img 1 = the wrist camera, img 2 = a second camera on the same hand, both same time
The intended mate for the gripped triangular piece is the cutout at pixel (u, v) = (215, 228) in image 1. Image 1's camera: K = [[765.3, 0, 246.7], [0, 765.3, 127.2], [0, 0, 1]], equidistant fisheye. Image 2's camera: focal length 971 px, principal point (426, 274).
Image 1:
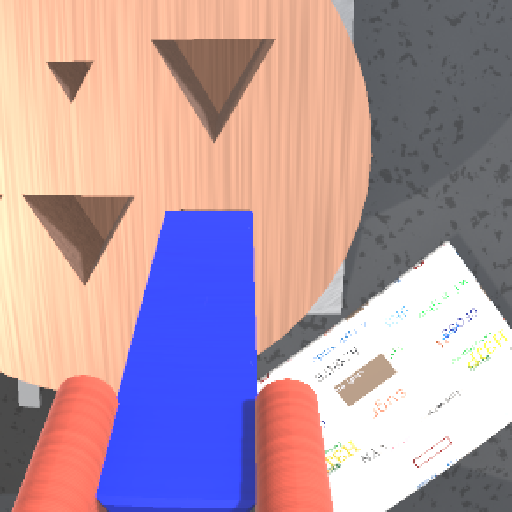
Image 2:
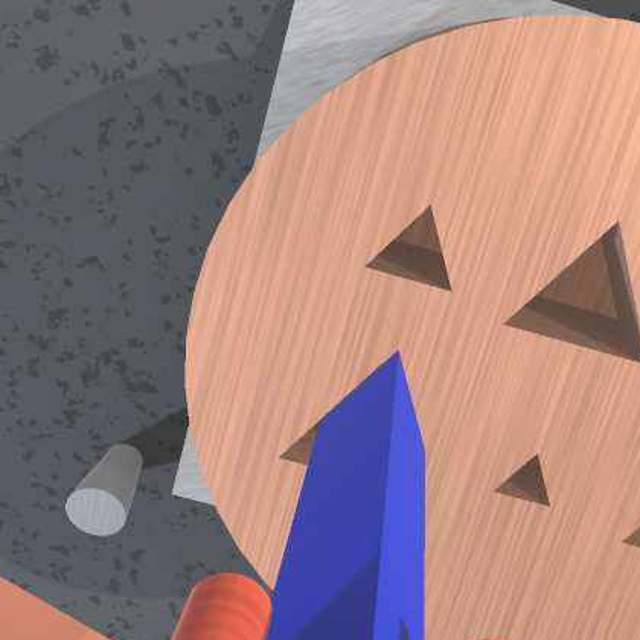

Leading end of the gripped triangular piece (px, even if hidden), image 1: (209, 233)
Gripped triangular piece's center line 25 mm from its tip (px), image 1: (204, 281)
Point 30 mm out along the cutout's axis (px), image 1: (210, 271)
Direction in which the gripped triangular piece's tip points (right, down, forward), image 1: [0.00, -0.26, 0.97]
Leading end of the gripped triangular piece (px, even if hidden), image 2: (381, 406)
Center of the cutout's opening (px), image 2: (415, 254)
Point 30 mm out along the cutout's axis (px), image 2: (414, 290)
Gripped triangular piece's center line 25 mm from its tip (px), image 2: (374, 466)
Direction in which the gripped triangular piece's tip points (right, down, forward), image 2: [0.00, -0.25, 0.97]
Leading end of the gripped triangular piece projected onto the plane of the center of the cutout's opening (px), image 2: (390, 327)
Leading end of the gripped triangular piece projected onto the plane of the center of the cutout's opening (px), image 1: (217, 170)
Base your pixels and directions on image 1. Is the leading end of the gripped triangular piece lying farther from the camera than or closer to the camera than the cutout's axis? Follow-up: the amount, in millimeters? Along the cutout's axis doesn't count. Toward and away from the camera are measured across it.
18.1 mm closer
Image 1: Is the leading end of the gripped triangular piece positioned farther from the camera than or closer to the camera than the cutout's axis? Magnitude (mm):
18.1 mm closer
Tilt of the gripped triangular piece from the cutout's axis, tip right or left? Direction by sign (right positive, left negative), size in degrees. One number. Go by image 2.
0
